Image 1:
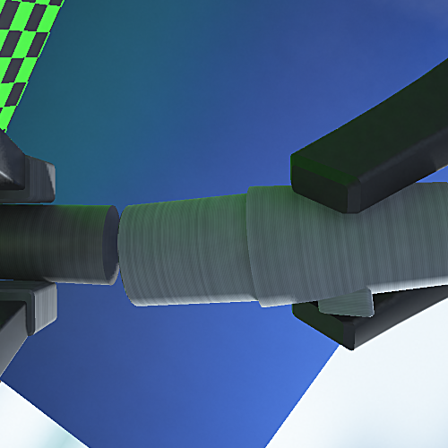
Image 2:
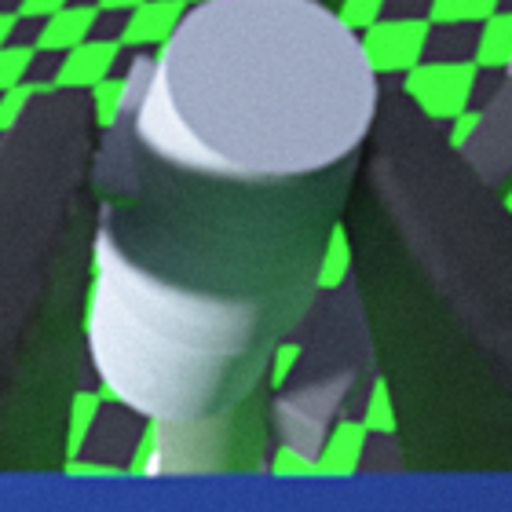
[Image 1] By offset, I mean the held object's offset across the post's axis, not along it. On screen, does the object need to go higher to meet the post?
Yes

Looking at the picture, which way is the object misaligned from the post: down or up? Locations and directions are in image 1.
Down

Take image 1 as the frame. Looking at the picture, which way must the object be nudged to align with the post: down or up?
Up

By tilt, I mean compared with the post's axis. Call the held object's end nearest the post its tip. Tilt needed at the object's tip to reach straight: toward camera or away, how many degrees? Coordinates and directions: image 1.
Toward, 4°

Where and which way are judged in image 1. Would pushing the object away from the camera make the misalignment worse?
Yes

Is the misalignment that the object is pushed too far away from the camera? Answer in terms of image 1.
Yes

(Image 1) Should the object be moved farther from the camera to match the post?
No

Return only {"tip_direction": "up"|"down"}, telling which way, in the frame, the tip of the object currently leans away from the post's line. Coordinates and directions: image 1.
{"tip_direction": "down"}

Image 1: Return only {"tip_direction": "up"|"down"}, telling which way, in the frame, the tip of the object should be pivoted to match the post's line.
{"tip_direction": "up"}
